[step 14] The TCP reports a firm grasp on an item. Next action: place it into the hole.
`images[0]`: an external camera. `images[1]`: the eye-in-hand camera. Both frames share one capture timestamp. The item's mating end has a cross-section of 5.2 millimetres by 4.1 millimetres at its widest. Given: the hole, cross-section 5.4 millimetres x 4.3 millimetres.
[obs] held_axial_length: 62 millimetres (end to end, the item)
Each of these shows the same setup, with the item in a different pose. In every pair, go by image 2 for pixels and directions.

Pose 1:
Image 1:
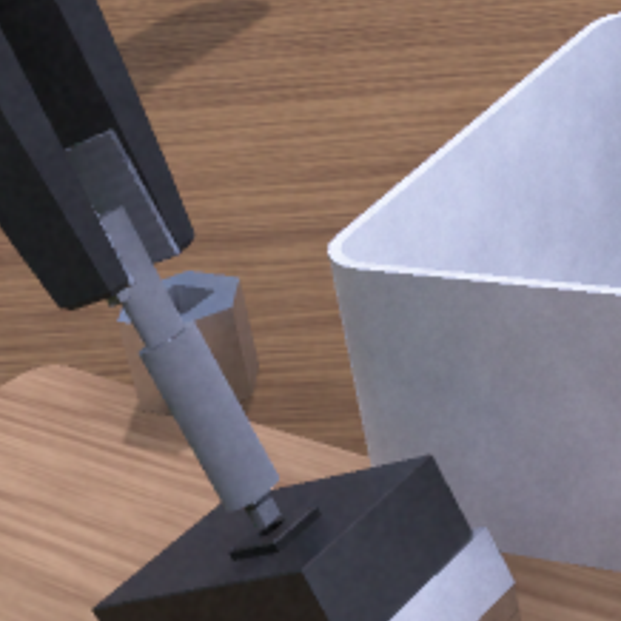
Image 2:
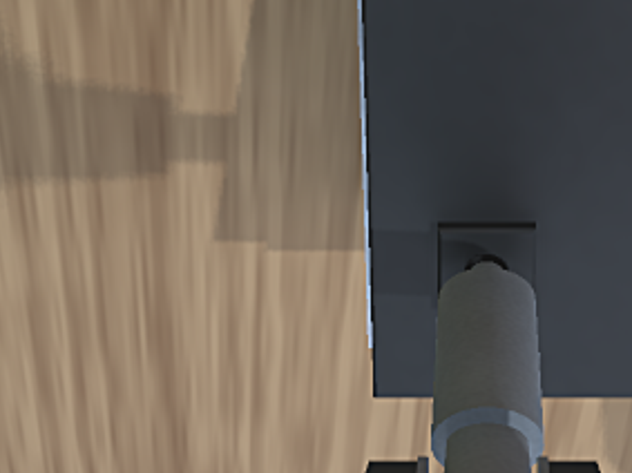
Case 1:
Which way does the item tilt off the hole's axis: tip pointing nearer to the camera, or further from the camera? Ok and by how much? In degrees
0 deg
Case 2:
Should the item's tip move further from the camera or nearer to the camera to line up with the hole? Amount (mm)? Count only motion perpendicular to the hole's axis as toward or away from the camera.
0 mm
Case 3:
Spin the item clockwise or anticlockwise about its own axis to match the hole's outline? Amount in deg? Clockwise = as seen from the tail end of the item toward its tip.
0 deg

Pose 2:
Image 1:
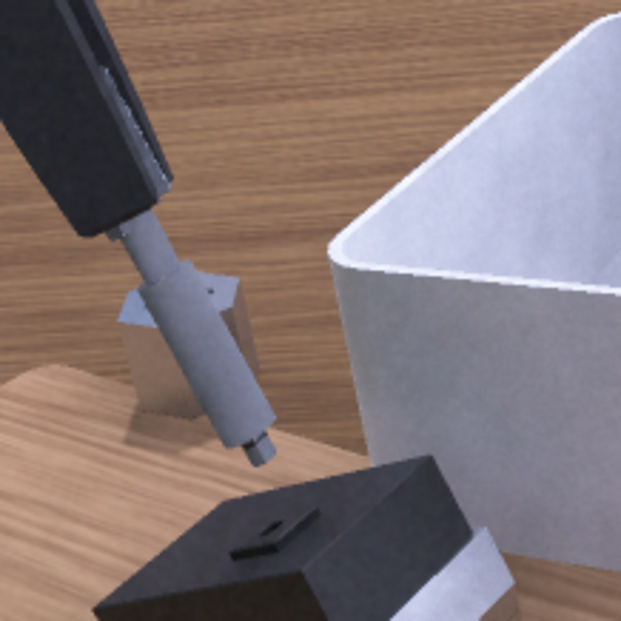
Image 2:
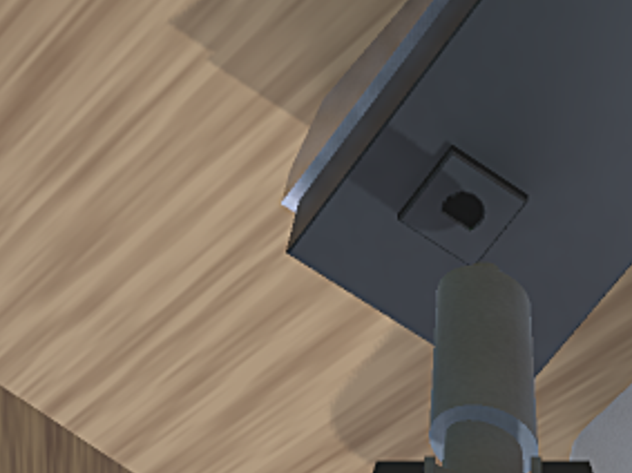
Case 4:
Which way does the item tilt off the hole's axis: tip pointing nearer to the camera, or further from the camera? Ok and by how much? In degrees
0 deg
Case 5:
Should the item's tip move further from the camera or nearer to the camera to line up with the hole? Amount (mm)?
4 mm nearer
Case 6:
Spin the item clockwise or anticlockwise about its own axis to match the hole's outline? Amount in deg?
11 deg clockwise

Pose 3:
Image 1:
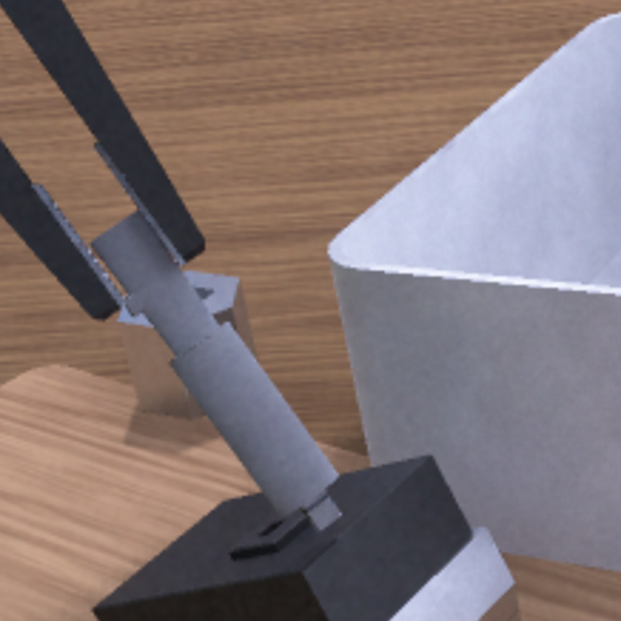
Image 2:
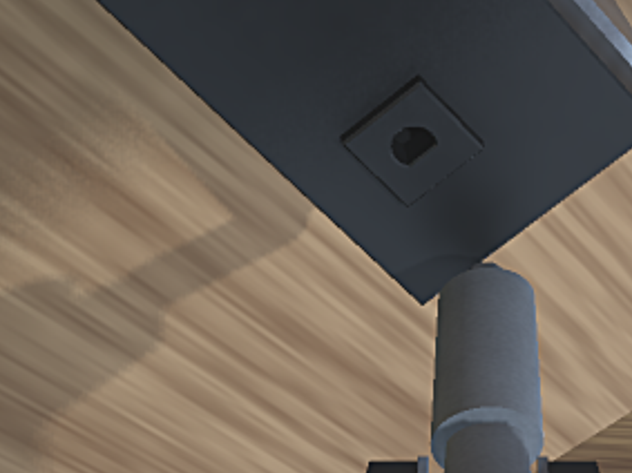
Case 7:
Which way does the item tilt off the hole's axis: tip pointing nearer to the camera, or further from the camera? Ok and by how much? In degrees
7 deg further
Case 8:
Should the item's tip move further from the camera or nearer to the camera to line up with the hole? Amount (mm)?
21 mm nearer
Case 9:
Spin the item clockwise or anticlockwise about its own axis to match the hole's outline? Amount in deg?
32 deg anticlockwise

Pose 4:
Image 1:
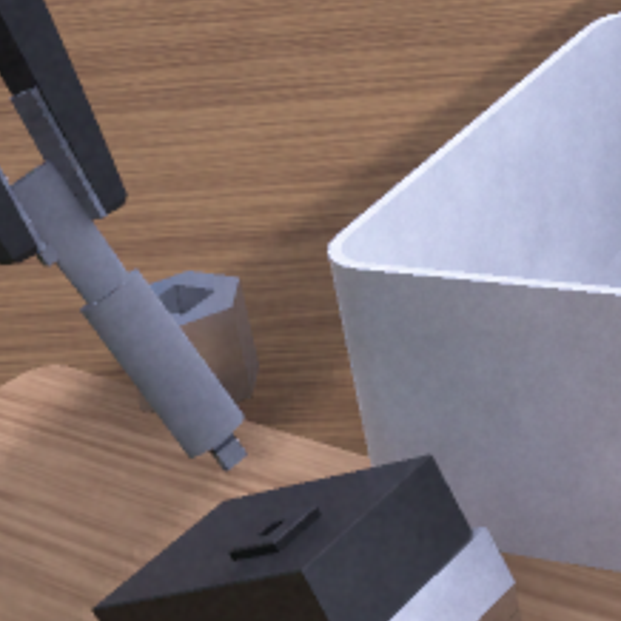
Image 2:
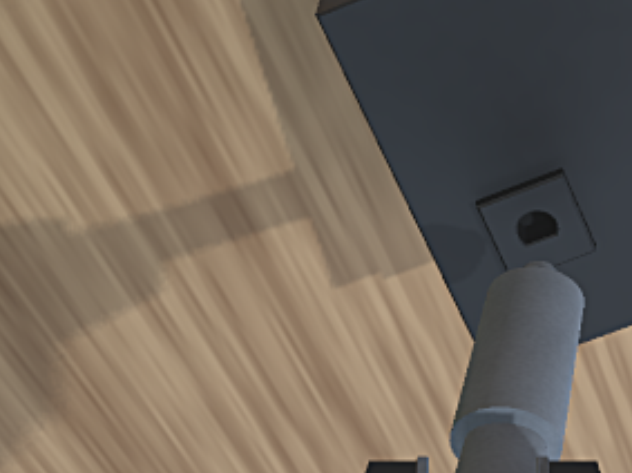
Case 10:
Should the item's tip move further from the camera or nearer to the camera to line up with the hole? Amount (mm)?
0 mm
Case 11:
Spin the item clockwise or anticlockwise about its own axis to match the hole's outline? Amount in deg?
23 deg anticlockwise
